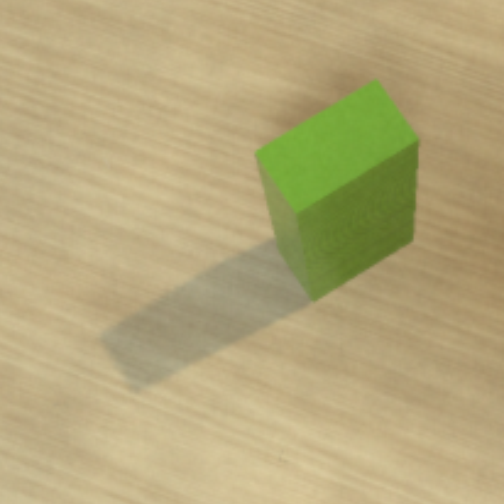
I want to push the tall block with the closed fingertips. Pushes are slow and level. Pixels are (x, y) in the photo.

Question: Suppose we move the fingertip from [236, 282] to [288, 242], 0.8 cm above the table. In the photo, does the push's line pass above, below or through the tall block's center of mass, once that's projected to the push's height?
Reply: Above it

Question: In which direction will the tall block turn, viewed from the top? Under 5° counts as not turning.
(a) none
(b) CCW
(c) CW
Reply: c
